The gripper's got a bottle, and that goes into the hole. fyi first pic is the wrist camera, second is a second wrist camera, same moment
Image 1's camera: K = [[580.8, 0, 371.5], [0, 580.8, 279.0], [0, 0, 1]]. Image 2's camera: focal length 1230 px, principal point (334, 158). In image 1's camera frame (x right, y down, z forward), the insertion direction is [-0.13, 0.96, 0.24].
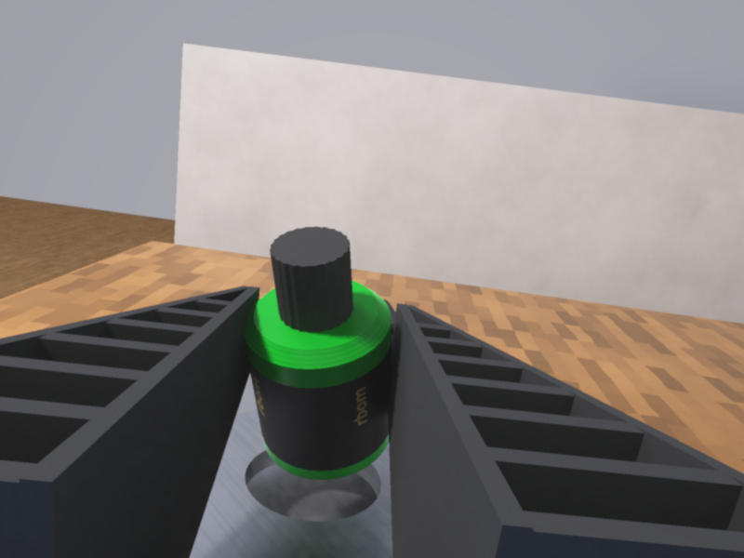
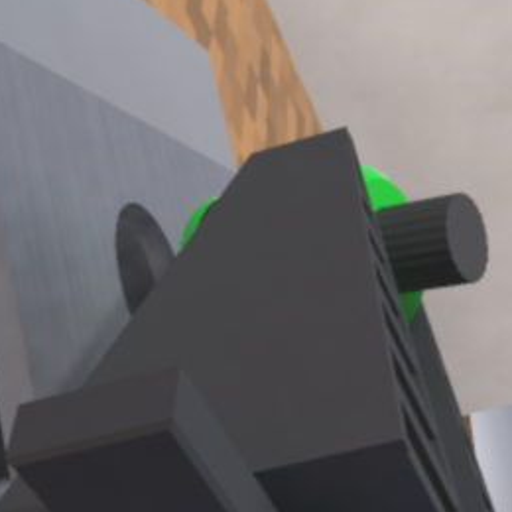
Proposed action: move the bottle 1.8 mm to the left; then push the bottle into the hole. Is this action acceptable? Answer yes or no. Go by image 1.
No. Tilt the bottle's tail end 9° to the right and 19° away from the viewer, pivoting on its leading end. Then make that move, and guide it straight in.
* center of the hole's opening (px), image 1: (314, 476)
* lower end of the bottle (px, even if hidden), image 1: (328, 433)
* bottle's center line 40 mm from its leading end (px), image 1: (310, 252)
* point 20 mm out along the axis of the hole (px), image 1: (324, 382)
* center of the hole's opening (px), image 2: (155, 286)
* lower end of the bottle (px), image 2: (220, 278)
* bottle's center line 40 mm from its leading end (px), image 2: (459, 238)
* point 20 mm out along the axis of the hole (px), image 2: (279, 249)
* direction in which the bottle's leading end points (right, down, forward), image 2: [-0.84, 0.18, 0.51]
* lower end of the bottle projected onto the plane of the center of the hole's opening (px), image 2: (160, 296)
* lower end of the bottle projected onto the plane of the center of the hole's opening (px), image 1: (323, 479)

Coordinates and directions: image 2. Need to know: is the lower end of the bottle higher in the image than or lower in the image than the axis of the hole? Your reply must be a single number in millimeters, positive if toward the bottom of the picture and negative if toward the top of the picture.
1.7

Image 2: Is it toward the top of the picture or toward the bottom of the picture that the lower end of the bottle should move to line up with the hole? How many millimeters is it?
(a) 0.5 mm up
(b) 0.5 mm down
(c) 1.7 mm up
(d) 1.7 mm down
c
